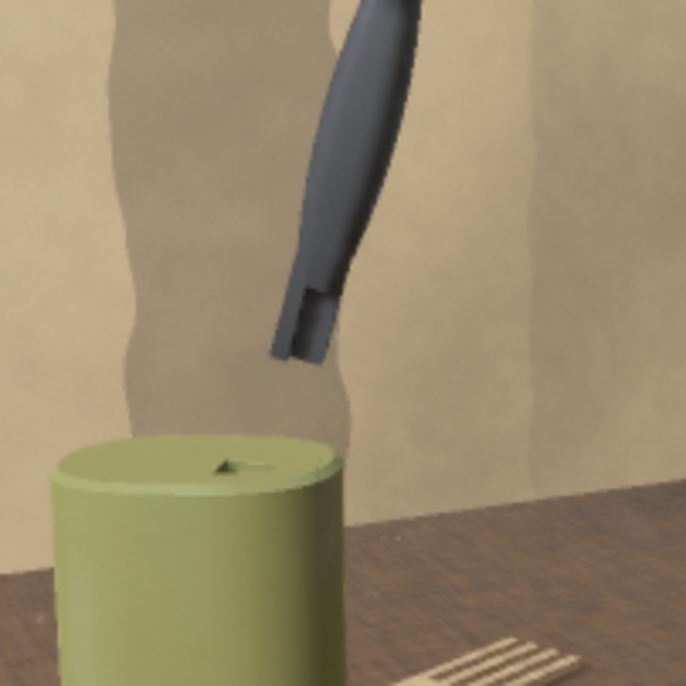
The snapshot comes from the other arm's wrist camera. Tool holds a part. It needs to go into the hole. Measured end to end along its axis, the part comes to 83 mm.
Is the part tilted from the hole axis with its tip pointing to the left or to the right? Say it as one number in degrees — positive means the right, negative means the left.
-14

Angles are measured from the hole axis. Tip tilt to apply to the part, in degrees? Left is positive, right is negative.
-14°

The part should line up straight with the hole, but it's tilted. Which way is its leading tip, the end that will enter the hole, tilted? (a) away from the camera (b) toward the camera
a

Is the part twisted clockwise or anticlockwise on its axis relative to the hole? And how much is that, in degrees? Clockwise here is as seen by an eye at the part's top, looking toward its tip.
Can't tell exactly from this view: probably between 21° clockwise and 11° anticlockwise. A closer look or another angle would help.

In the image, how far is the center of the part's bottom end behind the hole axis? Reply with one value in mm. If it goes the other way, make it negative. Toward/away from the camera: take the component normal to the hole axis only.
-1.8

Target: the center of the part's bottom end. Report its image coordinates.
(299, 356)

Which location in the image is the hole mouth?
(247, 466)

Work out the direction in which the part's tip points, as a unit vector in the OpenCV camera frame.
[-0.29, 0.87, 0.40]

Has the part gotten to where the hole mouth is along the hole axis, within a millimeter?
No

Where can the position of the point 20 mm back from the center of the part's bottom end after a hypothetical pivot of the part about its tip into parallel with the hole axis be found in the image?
(294, 163)

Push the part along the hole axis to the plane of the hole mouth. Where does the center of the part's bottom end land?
(301, 468)
